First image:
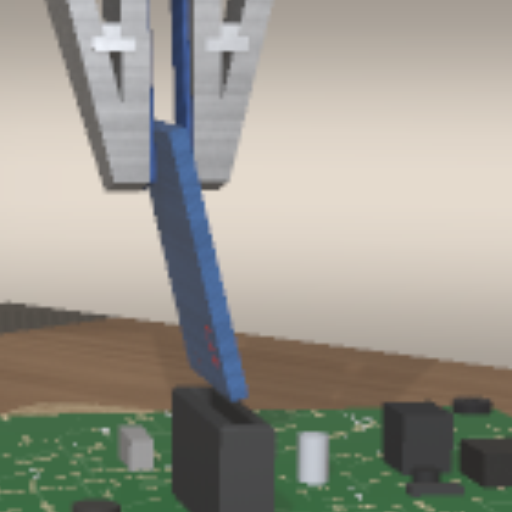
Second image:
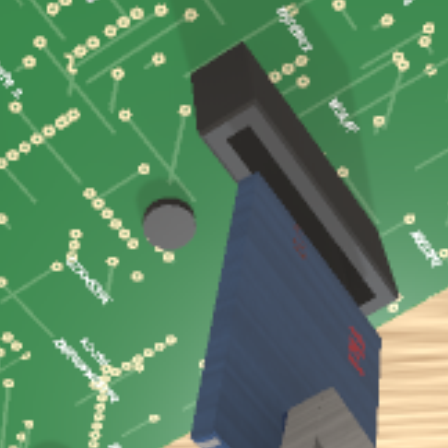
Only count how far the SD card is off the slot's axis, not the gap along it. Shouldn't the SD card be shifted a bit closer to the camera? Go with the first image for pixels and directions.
No

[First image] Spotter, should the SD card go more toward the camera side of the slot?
No

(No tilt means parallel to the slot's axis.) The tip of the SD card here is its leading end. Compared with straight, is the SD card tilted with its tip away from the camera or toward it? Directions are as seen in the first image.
It's tilted with its tip away from the camera.

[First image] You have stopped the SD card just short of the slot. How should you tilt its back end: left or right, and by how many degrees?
Right, 13°

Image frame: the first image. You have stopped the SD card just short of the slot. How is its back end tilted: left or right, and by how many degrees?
Left, 13°

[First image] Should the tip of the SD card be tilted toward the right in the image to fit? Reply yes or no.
no
